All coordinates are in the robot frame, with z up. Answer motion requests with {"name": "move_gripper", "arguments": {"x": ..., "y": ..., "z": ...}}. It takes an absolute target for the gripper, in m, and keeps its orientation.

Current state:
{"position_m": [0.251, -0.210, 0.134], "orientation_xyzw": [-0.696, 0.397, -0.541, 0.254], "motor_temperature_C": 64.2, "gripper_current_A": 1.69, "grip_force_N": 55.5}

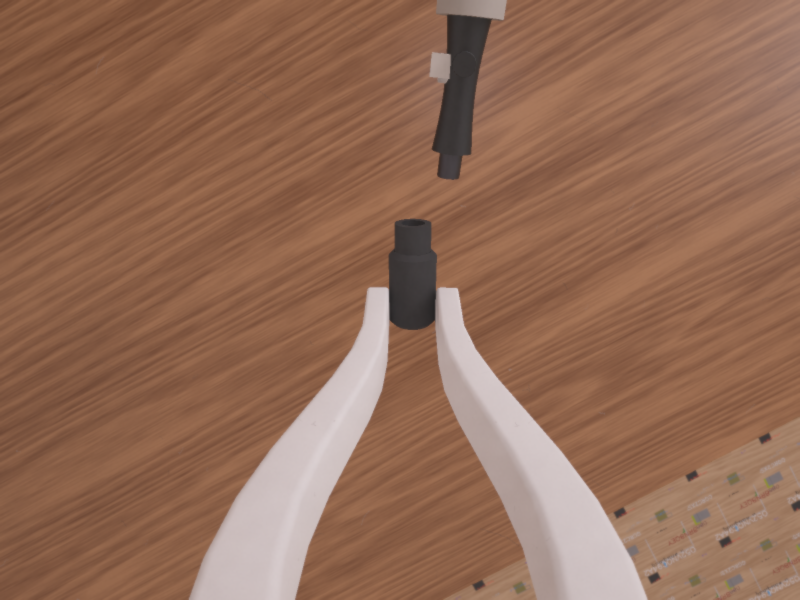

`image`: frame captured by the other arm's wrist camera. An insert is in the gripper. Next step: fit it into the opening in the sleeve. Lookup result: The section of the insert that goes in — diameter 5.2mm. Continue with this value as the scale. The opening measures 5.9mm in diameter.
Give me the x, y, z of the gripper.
[0.251, -0.210, 0.134]

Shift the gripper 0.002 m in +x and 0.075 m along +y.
{"name": "move_gripper", "arguments": {"x": 0.253, "y": -0.135, "z": 0.134}}
